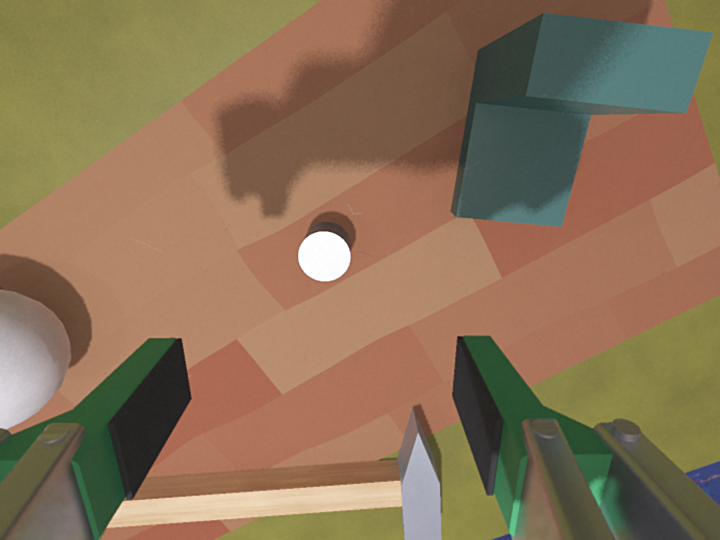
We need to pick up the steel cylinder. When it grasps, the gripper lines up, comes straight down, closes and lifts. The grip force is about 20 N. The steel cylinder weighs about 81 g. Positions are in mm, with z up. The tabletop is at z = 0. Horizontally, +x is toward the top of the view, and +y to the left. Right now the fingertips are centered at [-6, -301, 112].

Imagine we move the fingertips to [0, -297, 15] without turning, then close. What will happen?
It's held firmly, and lifts cleanly.

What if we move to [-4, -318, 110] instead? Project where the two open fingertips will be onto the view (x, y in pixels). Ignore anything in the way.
[248, 357] and [512, 355]

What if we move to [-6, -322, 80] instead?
[281, 317] and [492, 316]
